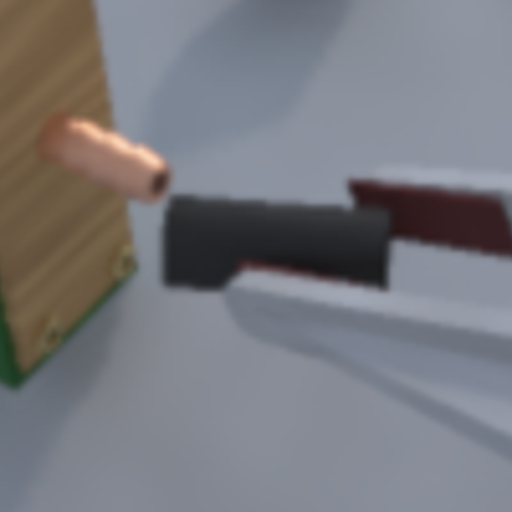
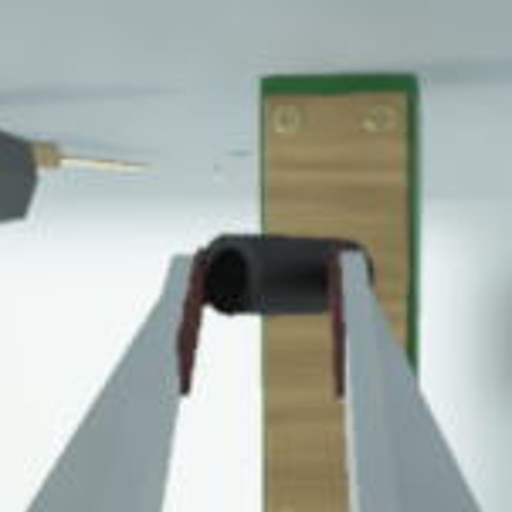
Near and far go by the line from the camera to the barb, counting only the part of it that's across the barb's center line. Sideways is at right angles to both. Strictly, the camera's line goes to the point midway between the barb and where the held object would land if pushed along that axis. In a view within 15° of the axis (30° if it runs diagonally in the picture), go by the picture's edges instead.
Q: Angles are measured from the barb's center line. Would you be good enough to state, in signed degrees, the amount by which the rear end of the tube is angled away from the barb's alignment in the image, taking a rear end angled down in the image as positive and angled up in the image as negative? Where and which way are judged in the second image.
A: -2°
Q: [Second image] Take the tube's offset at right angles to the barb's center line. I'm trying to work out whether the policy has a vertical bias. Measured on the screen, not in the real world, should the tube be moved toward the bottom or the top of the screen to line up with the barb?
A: Bottom
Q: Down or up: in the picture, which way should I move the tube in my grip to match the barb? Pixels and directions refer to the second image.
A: down
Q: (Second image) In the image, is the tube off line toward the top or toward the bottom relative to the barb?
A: Toward the top
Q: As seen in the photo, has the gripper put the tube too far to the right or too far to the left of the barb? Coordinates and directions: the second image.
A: It has put it too far to the right.
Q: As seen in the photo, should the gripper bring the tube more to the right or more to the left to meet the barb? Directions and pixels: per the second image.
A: It should bring it more to the left.
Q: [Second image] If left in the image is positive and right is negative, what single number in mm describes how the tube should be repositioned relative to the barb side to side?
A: +6.6 mm
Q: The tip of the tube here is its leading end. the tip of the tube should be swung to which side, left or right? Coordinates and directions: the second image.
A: left
